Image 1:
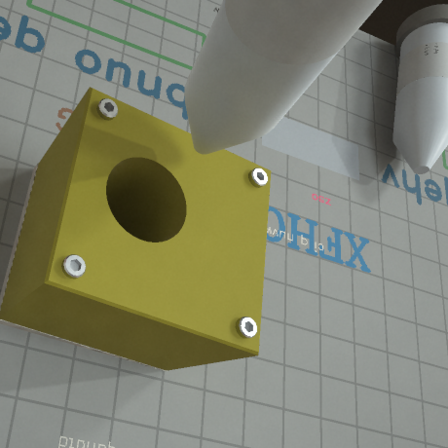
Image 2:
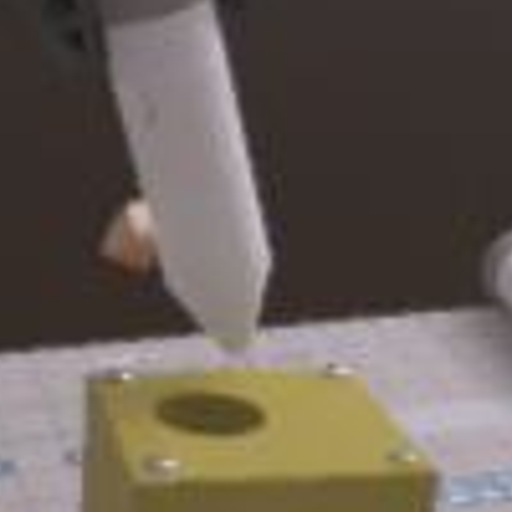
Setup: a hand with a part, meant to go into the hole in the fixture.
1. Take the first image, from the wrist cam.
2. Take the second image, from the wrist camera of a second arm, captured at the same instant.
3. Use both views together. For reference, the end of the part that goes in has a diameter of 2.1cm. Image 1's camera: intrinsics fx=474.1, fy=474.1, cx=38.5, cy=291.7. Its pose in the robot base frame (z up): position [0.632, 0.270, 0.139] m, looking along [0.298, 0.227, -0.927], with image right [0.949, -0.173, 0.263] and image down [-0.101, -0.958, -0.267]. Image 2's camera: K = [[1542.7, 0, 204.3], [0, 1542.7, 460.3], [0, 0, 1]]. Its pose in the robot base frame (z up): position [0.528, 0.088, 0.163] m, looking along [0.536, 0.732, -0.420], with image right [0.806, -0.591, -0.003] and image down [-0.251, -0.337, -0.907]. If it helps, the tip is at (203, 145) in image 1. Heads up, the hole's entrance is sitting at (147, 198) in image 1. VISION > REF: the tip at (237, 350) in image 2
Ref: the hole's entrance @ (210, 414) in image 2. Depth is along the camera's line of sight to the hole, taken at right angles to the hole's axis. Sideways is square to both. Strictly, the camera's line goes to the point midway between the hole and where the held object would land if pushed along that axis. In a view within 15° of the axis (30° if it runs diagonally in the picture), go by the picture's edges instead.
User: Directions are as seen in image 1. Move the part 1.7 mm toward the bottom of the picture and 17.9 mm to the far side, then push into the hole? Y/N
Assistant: No. That move goes the wrong way. Tilt the part's rear end 11 deg toward the bottom of the picture and 16 deg to the far side, pivoting on its tip. Move the part 1.7 mm toward the bottom of the picture and 17.9 mm to the near side. Then guide it straight in.
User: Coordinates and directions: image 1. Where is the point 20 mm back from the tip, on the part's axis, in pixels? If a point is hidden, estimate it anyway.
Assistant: (236, 93)
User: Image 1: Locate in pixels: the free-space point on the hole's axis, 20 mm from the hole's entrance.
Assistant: (198, 158)
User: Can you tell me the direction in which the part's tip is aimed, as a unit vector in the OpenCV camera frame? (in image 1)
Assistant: [0.00, 0.23, 0.97]
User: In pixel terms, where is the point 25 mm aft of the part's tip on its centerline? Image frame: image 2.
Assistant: (211, 243)
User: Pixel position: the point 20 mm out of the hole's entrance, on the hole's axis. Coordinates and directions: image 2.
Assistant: (217, 318)
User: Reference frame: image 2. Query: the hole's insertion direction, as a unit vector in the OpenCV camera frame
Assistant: [-0.07, 0.91, 0.40]
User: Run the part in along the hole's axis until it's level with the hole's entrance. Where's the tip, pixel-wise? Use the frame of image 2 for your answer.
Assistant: (234, 384)
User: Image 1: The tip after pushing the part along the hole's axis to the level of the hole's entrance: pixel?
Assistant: (185, 160)
